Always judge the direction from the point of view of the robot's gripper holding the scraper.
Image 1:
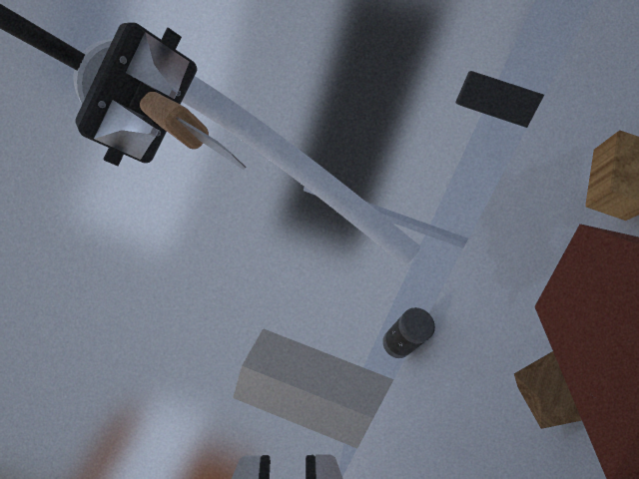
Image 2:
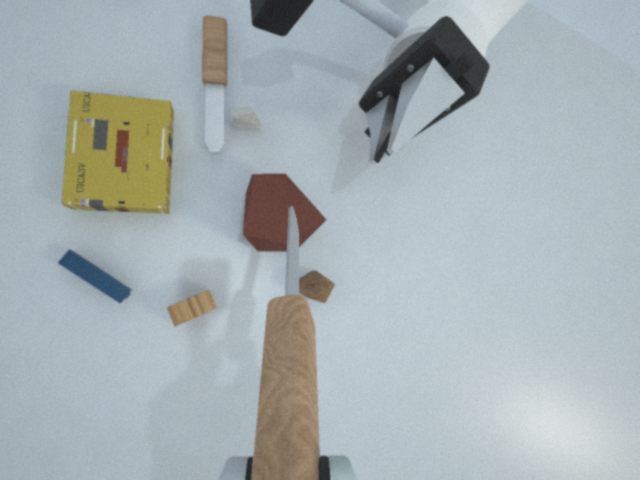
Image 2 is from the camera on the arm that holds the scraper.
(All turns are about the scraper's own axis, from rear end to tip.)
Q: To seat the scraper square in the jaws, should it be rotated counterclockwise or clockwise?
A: clockwise

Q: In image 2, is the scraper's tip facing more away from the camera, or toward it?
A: away
